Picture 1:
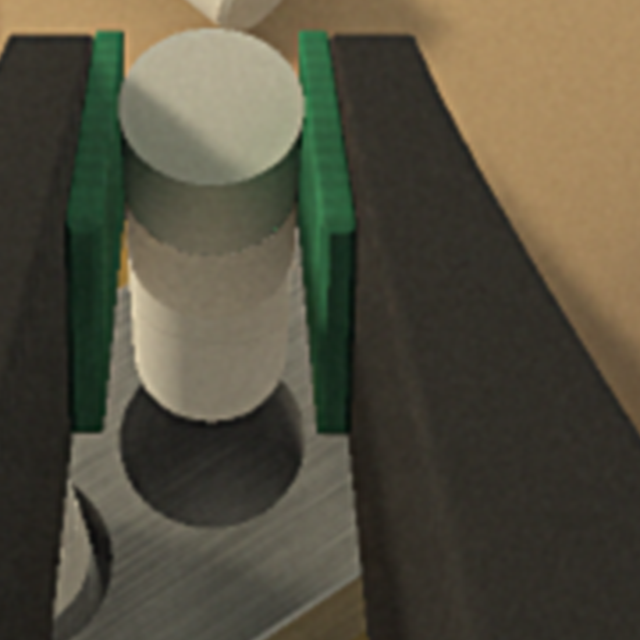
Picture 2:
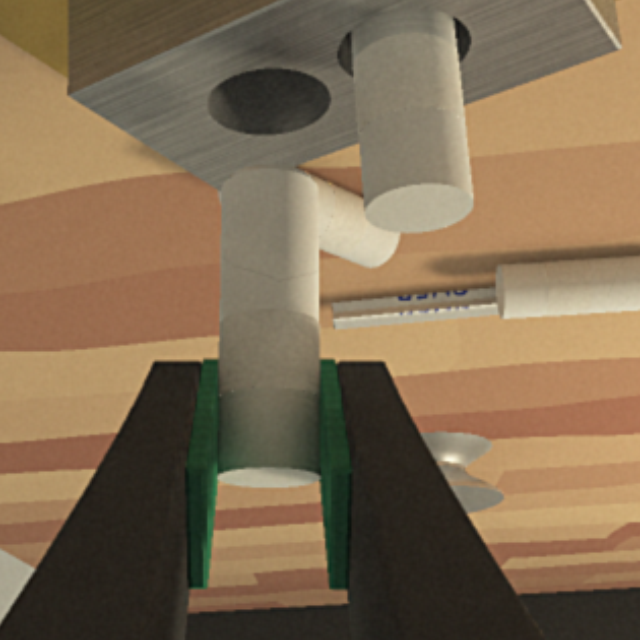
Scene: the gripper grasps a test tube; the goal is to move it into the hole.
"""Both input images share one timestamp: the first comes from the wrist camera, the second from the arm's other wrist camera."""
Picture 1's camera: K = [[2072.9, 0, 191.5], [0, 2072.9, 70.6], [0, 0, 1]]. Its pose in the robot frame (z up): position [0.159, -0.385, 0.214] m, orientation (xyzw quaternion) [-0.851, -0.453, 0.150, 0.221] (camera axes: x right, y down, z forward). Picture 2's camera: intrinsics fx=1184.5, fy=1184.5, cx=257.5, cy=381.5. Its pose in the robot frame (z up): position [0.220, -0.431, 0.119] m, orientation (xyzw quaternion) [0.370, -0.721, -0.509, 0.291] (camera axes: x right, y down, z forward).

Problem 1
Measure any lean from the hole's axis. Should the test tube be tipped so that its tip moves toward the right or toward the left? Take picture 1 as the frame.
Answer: Its tip should move toward the right.
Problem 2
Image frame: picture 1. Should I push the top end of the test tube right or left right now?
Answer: Left
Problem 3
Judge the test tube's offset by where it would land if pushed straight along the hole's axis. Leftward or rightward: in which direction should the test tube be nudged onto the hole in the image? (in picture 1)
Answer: Leftward
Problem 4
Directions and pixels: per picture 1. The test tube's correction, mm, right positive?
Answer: -0.8 mm
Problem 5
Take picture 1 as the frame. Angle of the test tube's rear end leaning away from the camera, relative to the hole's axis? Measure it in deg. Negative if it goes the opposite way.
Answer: 2
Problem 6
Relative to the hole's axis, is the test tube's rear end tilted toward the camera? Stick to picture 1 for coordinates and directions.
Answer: No
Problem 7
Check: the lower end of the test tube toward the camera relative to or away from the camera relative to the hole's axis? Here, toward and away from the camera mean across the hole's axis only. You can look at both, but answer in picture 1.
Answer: Away
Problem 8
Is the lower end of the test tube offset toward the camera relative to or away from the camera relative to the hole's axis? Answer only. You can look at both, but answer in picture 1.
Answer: Away
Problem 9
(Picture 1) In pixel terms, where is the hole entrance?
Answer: [212, 437]
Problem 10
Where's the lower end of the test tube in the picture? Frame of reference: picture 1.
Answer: [210, 355]
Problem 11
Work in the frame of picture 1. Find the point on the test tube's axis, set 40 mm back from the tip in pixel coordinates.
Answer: [211, 121]
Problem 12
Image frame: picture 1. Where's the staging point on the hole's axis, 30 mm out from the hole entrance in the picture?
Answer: [194, 305]
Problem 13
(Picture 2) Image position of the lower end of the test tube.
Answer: [269, 183]
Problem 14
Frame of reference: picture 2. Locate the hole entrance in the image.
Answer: [268, 103]
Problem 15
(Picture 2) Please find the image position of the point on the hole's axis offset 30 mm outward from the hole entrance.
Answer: [279, 300]
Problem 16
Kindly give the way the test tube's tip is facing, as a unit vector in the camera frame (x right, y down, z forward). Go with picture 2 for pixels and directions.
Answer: [0.01, -0.96, 0.27]
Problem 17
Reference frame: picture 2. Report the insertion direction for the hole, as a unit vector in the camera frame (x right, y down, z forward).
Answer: [-0.04, -0.95, 0.31]
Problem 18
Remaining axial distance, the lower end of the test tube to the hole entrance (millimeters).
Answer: 10.6 mm
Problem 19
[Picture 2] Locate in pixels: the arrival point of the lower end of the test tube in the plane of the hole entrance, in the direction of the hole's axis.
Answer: [266, 117]
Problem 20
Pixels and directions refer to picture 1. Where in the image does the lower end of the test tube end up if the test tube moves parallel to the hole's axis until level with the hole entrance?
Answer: [215, 399]
